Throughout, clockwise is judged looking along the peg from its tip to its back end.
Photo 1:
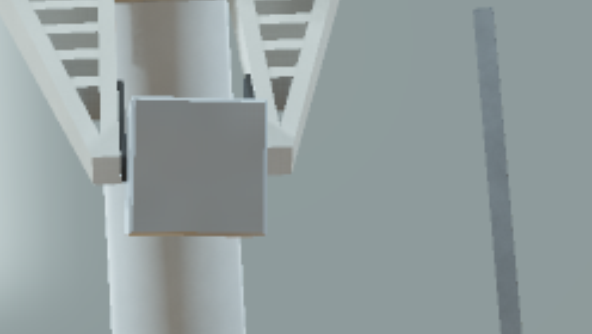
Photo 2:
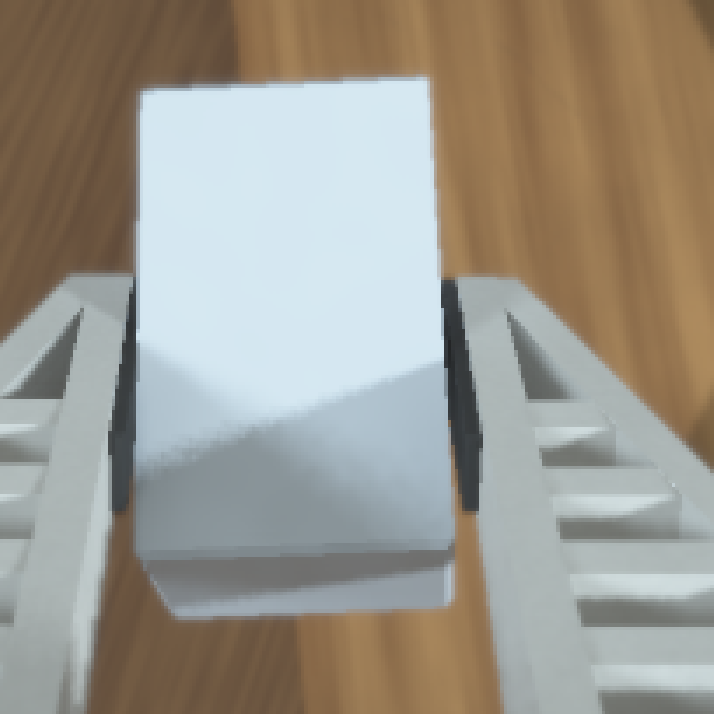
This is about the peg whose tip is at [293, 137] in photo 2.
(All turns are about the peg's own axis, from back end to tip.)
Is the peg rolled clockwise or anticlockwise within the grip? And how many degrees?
4 degrees clockwise
